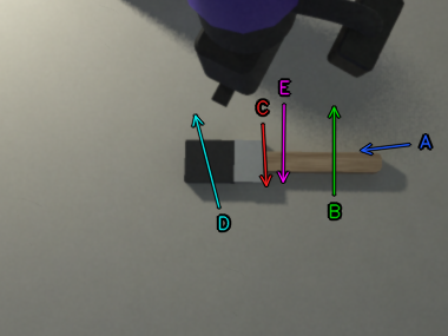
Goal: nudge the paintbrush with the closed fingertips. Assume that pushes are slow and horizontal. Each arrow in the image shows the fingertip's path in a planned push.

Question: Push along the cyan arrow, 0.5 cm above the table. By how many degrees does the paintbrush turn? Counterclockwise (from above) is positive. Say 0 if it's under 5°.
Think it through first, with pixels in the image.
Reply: The push goes from (219, 207) to (195, 115).
In the image, it goes mostly up.
The center of mass is at (267, 162).
The push's line passes left of the center of mass.
Pushing up, left of the center of mass, turns it clockwise.
Answer: -37
